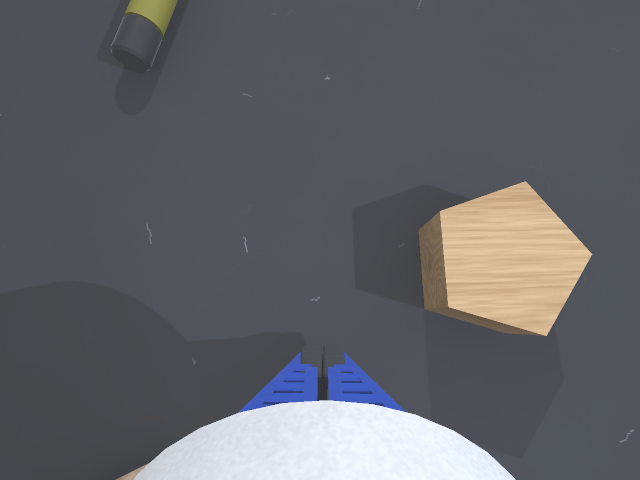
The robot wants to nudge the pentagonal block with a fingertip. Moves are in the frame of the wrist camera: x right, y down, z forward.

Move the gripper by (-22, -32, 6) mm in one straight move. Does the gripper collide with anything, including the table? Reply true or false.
false
